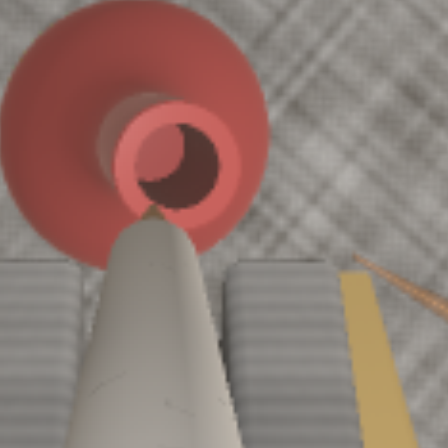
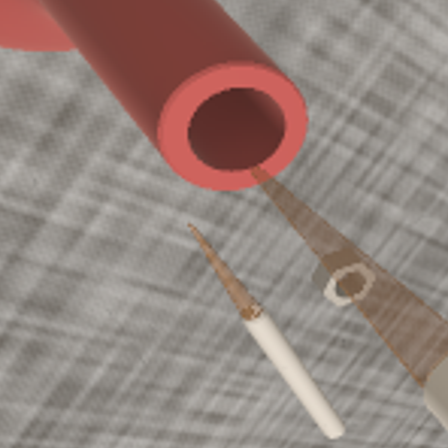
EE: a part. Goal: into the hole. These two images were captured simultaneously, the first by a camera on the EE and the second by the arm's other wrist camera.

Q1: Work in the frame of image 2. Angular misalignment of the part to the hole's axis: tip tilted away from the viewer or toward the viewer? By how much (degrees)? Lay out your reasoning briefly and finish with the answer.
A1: Tip at (256,171)
30 mm back along its center line: (396,313)
If it were straight, that would be at (396,335)
The difference has a component of 16.2 px toward the viewer
At about 6.57 px/mm, that's 16.2 / 6.57 = 2.5 mm
Its back end leans asin(2.5 / 30) = 5° that way, so its tip points away from the viewer
So: away, 5°
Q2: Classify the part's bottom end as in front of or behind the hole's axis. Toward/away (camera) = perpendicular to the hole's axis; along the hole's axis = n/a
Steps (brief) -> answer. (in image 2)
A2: Tip at (256,171), hole at (238,130)
Gap along the axis ≈ 14.7 mm
Pushed straight in, it lands at (198,103)
Its miss has a component of 45.4 px toward the viewer
Scale that way ≈ 7.5 px/mm
Offset = 45.4 / 7.5 = 6.1 mm
So: in front
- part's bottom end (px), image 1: (153,209)
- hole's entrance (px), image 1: (177,166)
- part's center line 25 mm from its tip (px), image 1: (153,237)
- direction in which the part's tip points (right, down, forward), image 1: [0.00, 0.04, 1.00]
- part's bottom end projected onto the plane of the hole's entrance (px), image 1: (143,196)
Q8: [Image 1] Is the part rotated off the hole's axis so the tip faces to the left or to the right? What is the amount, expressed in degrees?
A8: right, 5°
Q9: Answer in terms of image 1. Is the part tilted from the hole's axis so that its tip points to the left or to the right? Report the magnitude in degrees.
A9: right, 5°
